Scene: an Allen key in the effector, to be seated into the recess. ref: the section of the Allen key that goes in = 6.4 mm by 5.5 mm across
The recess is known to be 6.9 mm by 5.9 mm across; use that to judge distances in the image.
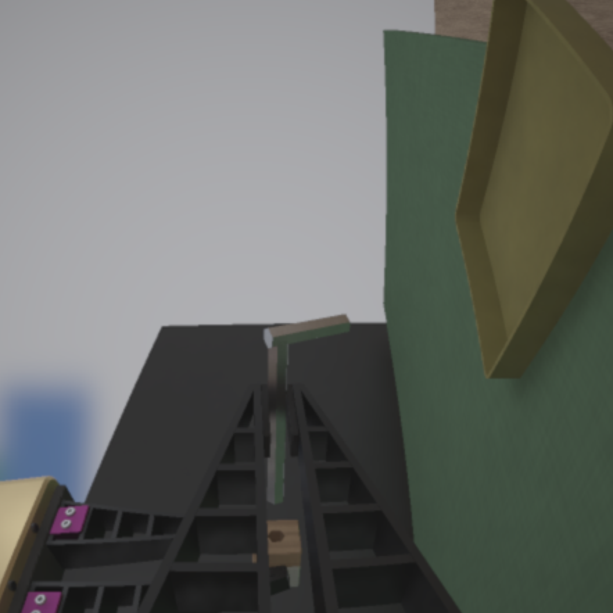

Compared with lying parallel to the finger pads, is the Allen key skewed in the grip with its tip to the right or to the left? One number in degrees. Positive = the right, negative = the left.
0
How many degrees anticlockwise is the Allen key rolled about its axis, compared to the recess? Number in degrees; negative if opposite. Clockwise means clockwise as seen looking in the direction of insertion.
22
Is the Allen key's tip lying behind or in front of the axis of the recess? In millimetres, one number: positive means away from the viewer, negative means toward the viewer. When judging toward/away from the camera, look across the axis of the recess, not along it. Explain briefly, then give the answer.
Tip at x=275, y=499, recess at x=276, y=536
Gap along the axis ≈ 19.0 mm
Pushed straight in, it lands at x=274, y=533
Its miss has a component of 2.5 px away from the viewer
Scale that way ≈ 1.93 px/mm
Offset = 2.5 / 1.93 = 1.3 mm
=> 1.3
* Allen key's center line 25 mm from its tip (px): x=276, y=445
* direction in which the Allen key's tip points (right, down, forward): [0.01, 0.88, 0.48]
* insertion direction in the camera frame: [0.01, 0.88, 0.48]
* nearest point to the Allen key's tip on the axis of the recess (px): x=277, y=501
